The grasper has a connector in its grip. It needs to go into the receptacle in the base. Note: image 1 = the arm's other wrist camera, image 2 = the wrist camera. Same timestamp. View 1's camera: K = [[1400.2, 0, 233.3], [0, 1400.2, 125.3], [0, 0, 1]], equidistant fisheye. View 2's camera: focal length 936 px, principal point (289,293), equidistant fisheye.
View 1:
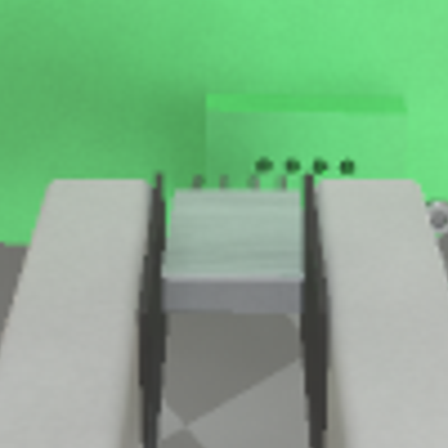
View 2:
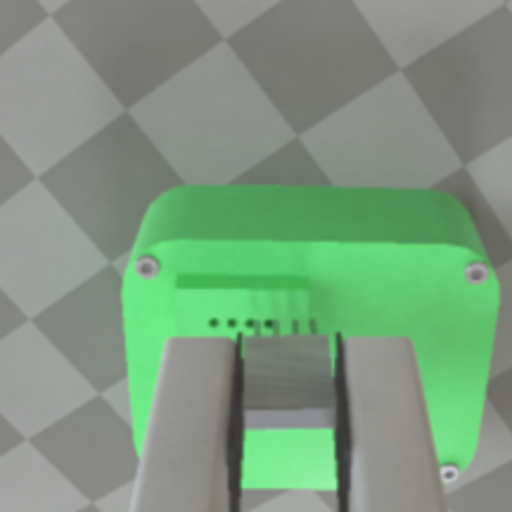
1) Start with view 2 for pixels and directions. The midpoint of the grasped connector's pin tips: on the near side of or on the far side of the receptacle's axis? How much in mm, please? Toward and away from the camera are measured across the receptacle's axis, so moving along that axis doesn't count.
Near side, 1.6 mm
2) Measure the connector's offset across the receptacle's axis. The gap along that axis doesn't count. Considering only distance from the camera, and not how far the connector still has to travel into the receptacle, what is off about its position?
It is too close to the camera
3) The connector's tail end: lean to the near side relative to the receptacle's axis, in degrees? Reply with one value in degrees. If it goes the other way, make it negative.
0
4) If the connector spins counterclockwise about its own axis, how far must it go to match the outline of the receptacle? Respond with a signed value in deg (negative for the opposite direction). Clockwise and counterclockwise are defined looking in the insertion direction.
-1
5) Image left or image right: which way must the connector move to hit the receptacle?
Image left
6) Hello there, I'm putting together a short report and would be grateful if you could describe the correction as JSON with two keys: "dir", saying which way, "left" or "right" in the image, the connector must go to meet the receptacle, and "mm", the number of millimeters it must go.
{"dir": "left", "mm": 8.3}
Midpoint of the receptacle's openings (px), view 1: (305,167)
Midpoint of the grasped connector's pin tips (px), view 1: (239,179)
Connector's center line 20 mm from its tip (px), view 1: (234,250)
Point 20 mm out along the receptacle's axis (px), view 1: (313,236)
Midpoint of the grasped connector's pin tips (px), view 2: (285,322)
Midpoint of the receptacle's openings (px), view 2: (241,323)
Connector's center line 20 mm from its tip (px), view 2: (288,381)
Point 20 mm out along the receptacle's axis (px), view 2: (236,382)
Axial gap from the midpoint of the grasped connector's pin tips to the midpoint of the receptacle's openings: 1.3 mm
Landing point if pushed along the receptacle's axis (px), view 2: (285,318)
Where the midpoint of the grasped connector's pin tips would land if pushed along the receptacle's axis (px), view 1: (239,175)
